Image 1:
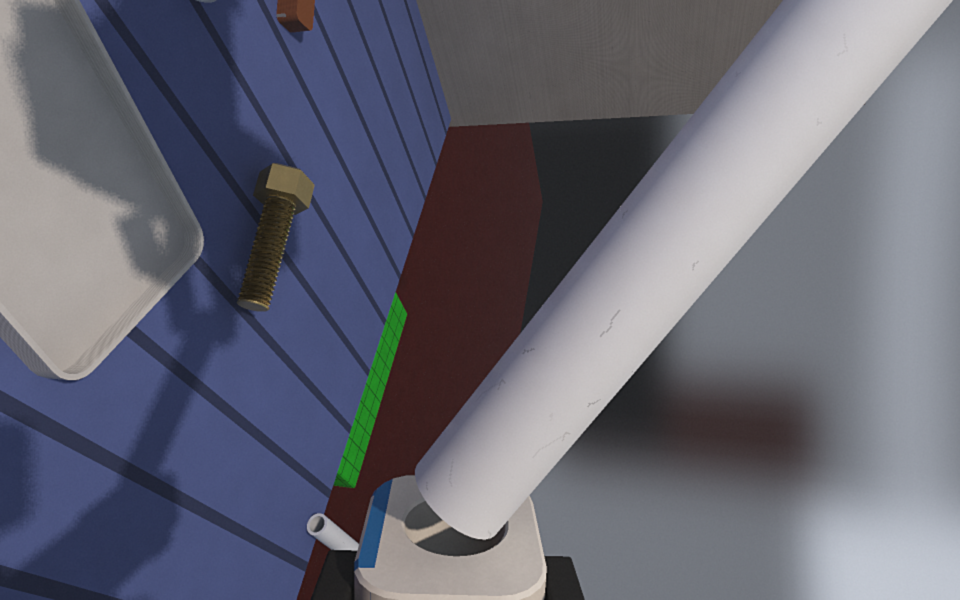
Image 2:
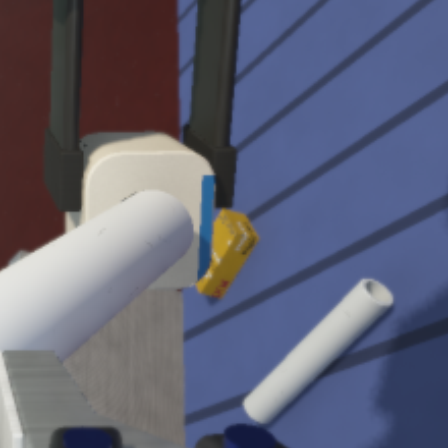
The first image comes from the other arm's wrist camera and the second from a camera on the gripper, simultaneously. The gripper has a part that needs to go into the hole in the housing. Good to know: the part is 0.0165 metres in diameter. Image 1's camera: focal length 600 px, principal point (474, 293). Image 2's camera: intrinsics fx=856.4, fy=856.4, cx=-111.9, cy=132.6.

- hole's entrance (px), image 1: (455, 521)
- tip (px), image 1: (457, 496)
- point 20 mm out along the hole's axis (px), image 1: (460, 409)
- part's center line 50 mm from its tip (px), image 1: (661, 247)
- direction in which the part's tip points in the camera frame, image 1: [-0.59, 0.78, 0.21]
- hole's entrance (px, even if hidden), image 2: (147, 228)
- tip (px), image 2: (154, 227)
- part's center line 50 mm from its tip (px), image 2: (64, 292)
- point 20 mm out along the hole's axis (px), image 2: (175, 258)
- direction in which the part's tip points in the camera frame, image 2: [0.56, -0.13, 0.82]
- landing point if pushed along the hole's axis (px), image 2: (147, 219)
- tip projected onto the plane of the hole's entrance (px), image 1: (456, 529)
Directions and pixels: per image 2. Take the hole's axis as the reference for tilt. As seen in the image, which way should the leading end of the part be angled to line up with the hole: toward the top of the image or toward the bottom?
top
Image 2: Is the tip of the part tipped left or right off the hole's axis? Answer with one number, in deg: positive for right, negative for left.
33
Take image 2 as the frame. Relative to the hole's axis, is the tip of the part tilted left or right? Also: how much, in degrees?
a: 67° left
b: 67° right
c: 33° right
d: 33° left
c
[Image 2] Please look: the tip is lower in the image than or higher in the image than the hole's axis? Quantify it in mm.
higher, 2.1 mm
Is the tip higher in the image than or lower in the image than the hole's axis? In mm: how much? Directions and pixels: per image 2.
higher, 2.1 mm
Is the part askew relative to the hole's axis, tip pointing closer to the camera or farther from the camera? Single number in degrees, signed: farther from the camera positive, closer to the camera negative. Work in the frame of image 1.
2
